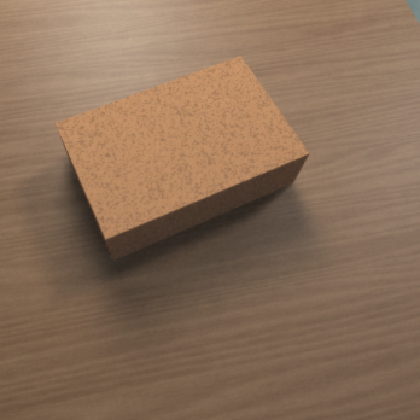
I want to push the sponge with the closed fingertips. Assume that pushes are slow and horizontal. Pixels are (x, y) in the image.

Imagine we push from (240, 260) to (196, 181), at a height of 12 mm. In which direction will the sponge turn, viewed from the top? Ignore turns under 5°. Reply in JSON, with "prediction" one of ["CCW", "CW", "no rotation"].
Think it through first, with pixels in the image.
In the image, it goes mostly up.
The center of mass is at (179, 154).
The push's line passes through the center of mass.
Pushing up, through the center of mass, slides it with almost no turn.
Answer: {"prediction": "no rotation"}
